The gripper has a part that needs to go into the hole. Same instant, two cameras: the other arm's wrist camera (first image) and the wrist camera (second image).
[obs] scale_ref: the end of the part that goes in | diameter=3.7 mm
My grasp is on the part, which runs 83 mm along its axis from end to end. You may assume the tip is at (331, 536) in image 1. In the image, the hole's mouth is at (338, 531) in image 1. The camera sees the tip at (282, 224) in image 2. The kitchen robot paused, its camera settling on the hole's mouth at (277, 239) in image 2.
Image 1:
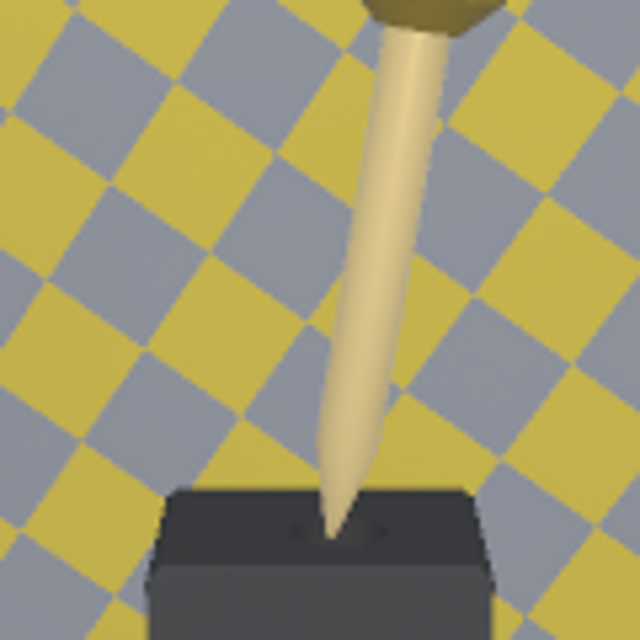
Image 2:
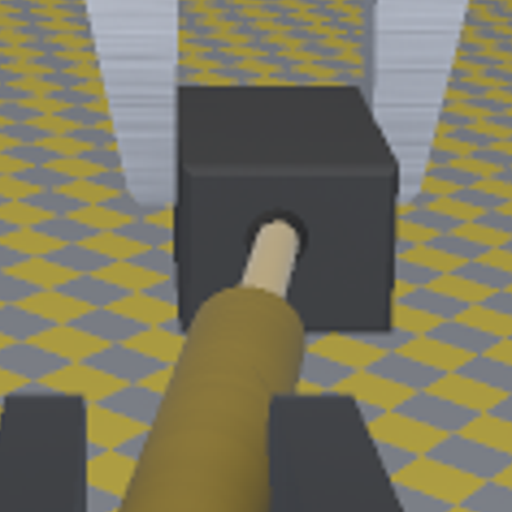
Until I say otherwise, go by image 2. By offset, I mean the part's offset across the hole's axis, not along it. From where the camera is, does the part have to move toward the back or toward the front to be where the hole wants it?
back
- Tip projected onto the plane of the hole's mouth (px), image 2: (282, 224)
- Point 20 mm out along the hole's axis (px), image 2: (295, 310)
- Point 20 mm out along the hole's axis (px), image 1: (339, 190)
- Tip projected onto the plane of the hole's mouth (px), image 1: (331, 539)
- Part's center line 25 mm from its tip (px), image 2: (255, 315)
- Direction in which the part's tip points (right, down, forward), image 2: [0.16, -0.32, 0.93]
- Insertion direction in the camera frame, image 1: [0.00, 0.95, 0.32]
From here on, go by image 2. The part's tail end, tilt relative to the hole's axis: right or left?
Left
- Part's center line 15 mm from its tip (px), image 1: (374, 283)
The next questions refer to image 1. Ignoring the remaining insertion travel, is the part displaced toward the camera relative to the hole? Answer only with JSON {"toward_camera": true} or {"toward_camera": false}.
{"toward_camera": true}
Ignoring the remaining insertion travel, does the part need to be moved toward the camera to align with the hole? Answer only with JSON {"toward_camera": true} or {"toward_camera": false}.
{"toward_camera": false}
